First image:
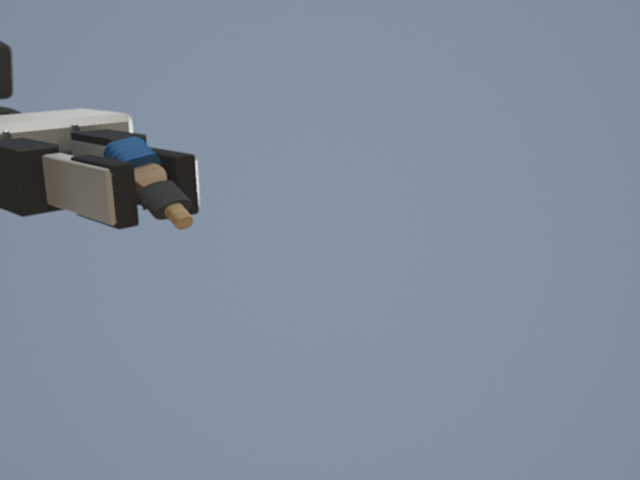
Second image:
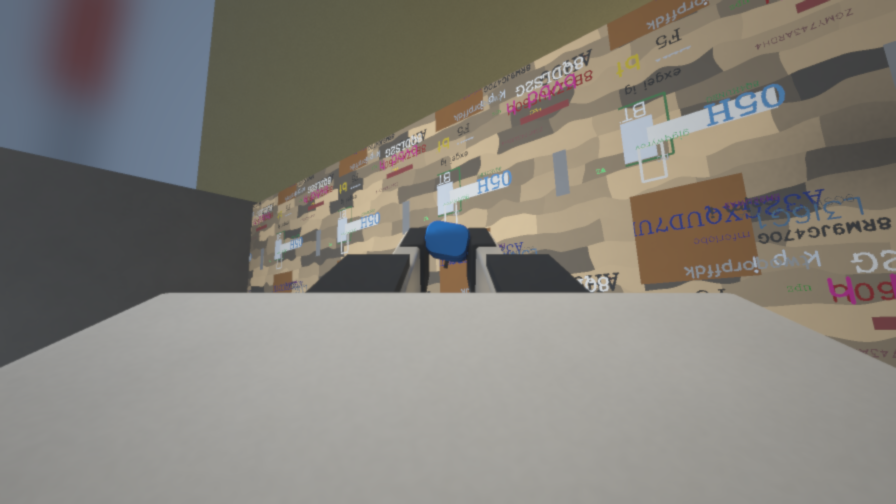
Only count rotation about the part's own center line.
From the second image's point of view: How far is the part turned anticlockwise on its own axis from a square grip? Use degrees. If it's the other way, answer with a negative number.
-11.1
